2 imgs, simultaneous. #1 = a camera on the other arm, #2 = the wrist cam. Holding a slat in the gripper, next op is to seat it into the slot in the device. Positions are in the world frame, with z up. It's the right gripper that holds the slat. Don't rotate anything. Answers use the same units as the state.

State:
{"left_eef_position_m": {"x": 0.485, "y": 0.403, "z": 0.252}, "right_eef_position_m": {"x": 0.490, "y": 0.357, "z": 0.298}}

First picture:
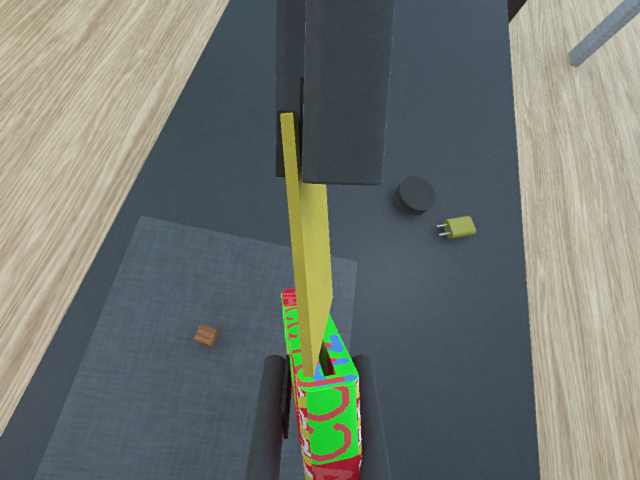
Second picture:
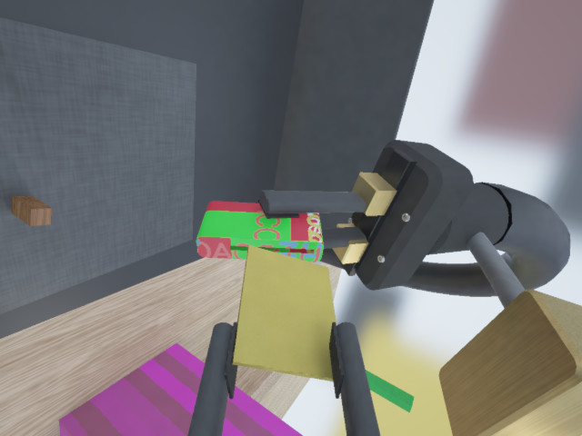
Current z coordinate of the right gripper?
0.298 m
